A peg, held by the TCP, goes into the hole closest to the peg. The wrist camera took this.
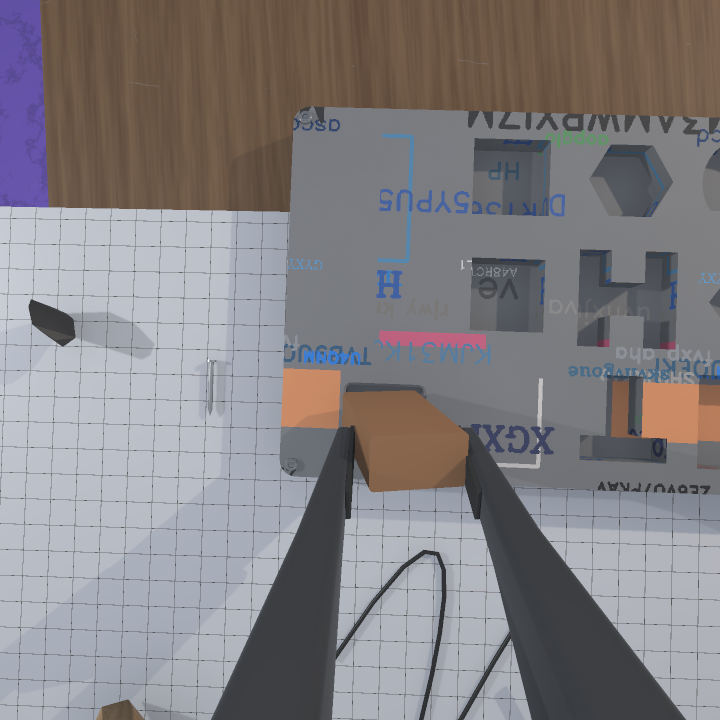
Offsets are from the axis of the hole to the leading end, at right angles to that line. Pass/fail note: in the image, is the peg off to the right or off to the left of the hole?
Off to the left
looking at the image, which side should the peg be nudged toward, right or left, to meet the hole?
right
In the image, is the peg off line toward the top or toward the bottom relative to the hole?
Toward the bottom
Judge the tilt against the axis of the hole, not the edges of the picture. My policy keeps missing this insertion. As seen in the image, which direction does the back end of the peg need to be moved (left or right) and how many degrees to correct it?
Left, 12 degrees
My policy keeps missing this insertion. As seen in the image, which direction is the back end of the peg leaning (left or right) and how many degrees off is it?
Right, 12 degrees
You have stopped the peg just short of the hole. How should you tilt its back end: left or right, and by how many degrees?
Left, 12°
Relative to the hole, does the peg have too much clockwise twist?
No.
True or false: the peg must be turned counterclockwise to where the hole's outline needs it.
False
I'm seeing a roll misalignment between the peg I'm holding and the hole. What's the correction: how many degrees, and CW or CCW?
2° CW
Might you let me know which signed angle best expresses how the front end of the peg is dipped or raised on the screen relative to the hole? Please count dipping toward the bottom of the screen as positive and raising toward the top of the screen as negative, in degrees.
-11°
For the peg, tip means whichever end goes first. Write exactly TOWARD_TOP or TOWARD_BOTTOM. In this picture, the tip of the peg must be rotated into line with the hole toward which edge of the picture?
TOWARD_BOTTOM
